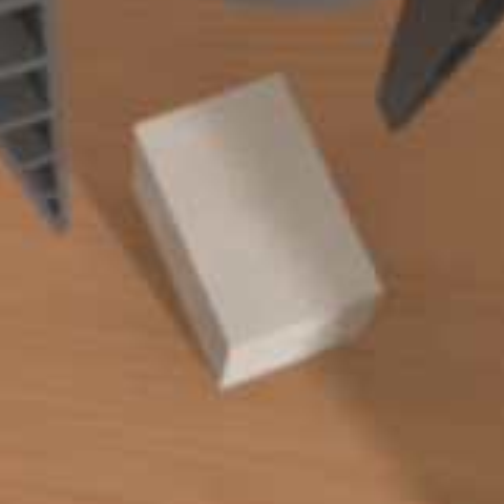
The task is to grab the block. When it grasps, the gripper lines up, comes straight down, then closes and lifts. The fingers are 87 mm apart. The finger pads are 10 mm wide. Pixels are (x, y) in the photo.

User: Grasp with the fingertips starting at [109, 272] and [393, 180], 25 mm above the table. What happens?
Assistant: It's held firmly, and lifts cleanly.
